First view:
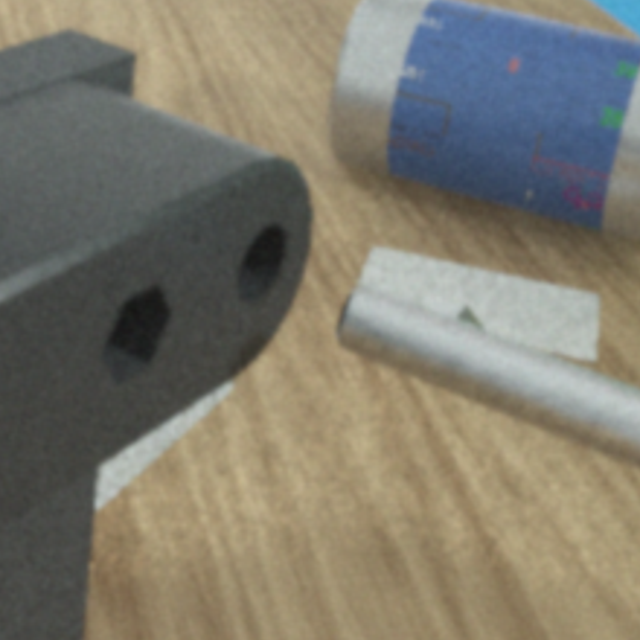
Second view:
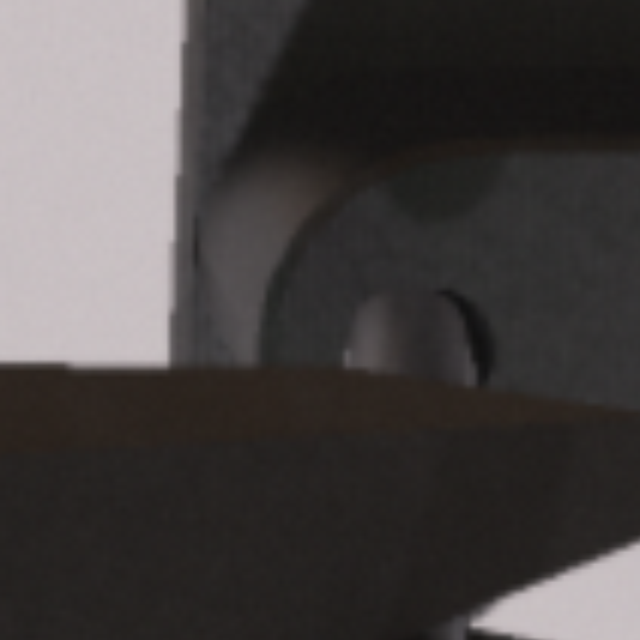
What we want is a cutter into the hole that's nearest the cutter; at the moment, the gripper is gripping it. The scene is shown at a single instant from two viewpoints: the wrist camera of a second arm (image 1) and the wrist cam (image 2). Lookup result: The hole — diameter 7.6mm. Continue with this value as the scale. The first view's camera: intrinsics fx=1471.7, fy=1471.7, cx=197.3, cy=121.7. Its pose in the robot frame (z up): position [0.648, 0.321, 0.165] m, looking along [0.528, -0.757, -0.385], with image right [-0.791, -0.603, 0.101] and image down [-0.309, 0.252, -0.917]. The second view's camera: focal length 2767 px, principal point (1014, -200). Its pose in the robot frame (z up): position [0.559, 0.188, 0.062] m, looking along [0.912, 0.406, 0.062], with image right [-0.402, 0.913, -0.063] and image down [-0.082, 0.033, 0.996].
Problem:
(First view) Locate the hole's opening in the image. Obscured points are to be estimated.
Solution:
(262, 263)
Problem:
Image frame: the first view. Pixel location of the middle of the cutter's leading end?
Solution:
(346, 312)
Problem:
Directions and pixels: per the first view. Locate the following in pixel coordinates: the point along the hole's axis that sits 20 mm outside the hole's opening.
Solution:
(461, 350)
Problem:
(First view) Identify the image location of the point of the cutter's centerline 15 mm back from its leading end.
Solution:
(508, 377)
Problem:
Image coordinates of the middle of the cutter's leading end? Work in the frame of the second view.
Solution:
(407, 342)
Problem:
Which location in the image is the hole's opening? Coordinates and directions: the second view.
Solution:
(427, 356)
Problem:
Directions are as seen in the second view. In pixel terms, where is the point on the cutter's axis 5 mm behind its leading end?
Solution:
(408, 361)
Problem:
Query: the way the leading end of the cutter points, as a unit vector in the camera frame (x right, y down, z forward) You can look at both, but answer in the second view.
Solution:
[-0.22, 0.00, 0.97]
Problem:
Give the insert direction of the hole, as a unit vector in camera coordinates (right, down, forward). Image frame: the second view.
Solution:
[-0.40, -0.08, 0.91]
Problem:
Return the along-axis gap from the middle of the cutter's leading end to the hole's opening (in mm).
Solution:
7.6
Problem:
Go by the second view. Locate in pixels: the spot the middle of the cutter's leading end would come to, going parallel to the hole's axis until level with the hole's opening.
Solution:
(378, 306)
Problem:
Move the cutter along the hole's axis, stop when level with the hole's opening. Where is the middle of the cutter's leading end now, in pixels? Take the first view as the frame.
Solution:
(276, 281)
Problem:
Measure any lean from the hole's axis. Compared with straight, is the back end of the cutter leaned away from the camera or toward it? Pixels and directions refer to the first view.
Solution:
Away from the camera
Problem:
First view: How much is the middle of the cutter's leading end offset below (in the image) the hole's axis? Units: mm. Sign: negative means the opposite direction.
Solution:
1.0
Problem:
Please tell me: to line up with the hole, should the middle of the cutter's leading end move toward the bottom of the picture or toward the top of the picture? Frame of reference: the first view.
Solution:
Up
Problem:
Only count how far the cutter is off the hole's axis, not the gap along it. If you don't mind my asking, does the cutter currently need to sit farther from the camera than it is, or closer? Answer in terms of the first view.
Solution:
closer
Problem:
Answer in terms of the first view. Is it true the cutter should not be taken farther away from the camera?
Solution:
Yes
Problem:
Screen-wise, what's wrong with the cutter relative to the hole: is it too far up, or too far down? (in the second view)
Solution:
It's too far up on the screen.
